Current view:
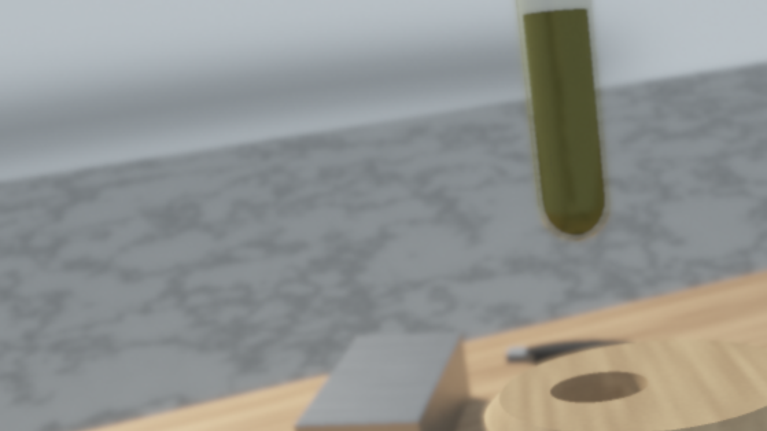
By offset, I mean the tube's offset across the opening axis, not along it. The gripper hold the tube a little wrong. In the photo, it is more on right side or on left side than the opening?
Left side
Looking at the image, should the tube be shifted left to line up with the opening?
No
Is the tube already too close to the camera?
Yes
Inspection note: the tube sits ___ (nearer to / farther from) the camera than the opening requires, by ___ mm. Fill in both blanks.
Nearer to, 1.4 mm
